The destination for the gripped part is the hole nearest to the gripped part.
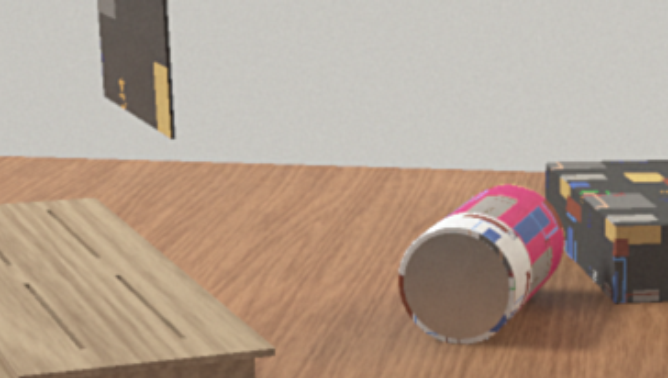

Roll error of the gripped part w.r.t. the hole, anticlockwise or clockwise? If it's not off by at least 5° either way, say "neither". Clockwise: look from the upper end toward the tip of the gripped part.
neither
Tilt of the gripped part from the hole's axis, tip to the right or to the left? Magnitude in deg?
0°
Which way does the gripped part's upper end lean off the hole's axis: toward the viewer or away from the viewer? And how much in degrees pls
0°
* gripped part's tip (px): (137, 117)
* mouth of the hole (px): (148, 305)
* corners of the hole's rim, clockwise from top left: (115, 276), (121, 276), (185, 336), (179, 337)
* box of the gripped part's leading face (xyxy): [105, 97, 173, 138]
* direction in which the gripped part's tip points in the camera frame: [-0.03, 0.95, 0.32]
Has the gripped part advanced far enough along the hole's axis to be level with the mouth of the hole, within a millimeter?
no
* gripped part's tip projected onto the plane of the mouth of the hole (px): (148, 305)
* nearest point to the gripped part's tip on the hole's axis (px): (137, 117)
